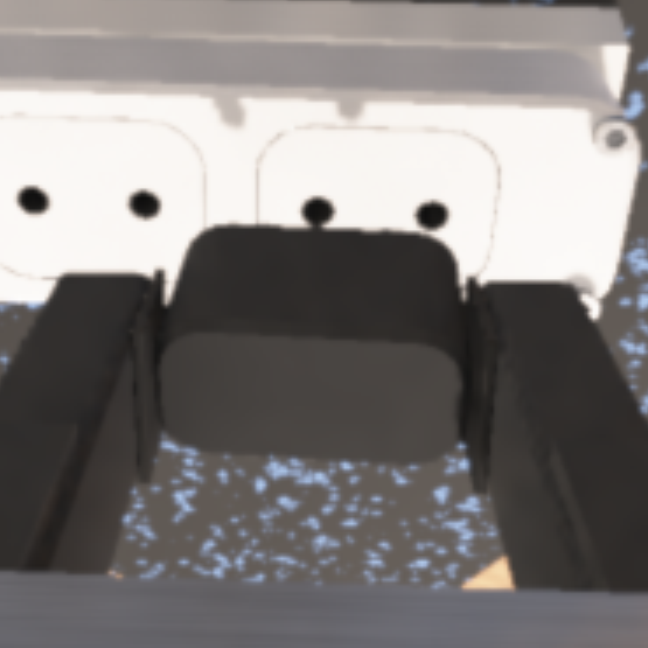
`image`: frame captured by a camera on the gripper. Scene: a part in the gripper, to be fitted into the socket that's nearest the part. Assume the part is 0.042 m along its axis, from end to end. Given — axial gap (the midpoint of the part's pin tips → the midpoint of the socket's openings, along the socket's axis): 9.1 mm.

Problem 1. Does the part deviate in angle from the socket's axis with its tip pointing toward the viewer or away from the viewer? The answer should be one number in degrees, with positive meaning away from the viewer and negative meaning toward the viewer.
2

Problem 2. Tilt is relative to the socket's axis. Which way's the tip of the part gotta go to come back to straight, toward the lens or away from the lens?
Toward

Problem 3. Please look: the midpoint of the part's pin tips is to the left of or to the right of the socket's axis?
left

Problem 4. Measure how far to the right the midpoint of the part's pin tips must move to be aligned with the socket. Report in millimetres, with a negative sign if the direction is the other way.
8.2

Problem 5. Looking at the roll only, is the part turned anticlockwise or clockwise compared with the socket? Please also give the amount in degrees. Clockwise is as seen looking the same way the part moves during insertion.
1° anticlockwise

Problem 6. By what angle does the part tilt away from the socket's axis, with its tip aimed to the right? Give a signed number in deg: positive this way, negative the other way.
2

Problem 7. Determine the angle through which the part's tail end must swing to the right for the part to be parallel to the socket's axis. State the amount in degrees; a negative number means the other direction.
2

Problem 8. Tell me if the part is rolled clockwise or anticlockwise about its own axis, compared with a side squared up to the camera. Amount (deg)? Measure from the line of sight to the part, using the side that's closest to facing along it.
4° anticlockwise

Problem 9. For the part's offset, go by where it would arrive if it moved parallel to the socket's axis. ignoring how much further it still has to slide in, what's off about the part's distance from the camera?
it's too close

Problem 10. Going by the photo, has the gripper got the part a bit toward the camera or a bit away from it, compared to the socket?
A bit toward the camera, 1.6 mm.

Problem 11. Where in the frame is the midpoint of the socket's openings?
[374, 213]

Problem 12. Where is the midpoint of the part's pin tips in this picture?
[325, 235]

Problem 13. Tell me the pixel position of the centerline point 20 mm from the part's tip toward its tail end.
[318, 304]

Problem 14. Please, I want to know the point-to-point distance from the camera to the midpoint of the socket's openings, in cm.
17.5 cm

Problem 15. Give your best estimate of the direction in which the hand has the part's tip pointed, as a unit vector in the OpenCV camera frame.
[0.10, -0.46, 0.88]

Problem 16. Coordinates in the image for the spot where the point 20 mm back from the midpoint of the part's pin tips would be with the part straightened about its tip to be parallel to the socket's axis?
[323, 309]

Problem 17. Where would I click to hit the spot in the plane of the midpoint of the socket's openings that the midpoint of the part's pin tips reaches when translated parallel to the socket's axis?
[325, 206]
